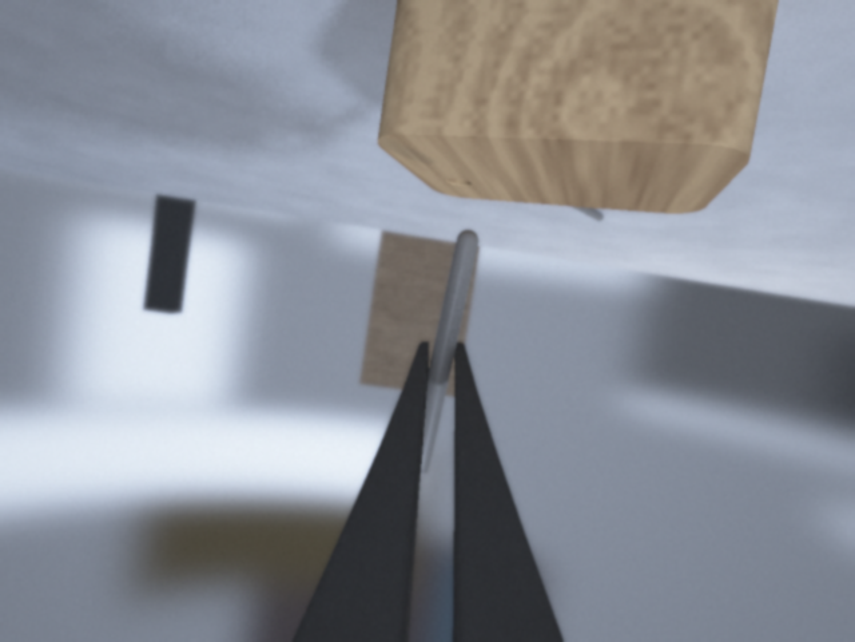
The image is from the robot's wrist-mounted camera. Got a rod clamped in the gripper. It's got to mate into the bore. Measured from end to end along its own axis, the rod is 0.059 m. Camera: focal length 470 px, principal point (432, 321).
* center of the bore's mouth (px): (458, 182)
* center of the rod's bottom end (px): (470, 229)
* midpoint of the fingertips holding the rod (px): (442, 349)
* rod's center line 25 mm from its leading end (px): (447, 333)
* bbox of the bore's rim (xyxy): [447, 178, 470, 185]
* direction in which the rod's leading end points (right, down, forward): [0.21, -0.98, -0.07]
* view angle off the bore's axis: 76°
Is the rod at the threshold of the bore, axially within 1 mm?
no
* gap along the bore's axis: 10 mm
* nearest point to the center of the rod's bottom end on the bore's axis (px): (452, 227)
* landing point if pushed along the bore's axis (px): (476, 184)
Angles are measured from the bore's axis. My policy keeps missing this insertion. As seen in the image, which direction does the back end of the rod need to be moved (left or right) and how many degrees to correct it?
Right, 3 degrees
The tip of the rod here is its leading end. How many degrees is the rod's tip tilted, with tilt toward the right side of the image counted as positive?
3°
